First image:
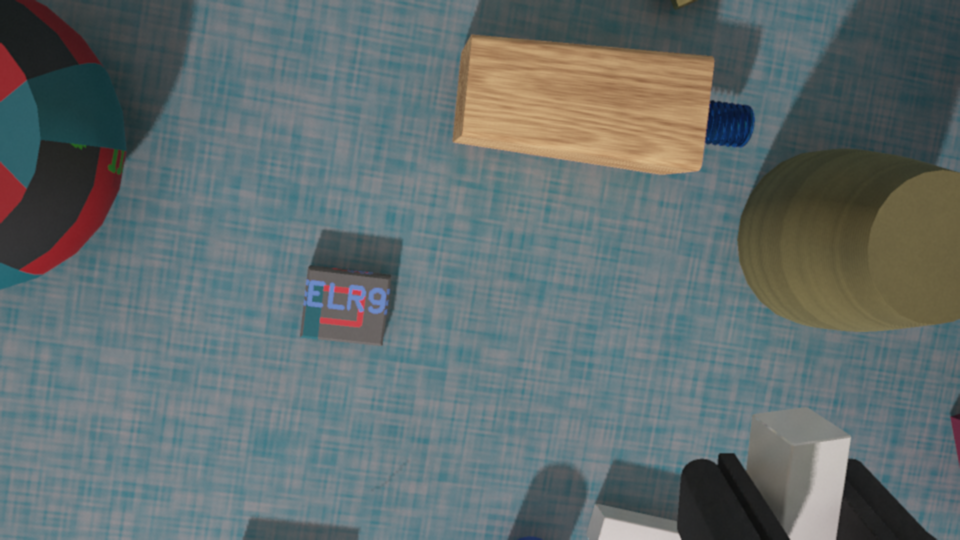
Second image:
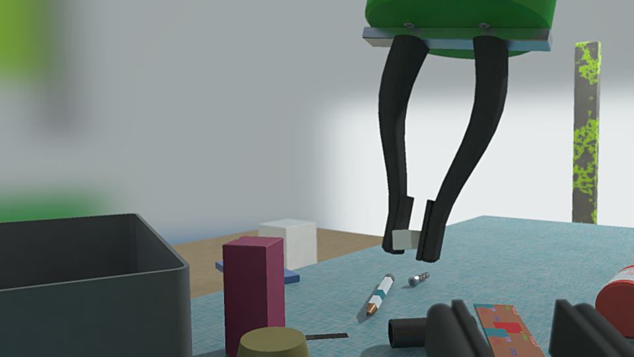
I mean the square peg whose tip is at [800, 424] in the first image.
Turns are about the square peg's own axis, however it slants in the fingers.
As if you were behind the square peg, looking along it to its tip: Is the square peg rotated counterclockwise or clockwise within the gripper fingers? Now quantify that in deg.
Clockwise, 14.7°
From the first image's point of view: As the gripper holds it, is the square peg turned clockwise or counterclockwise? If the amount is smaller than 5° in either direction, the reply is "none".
Counterclockwise
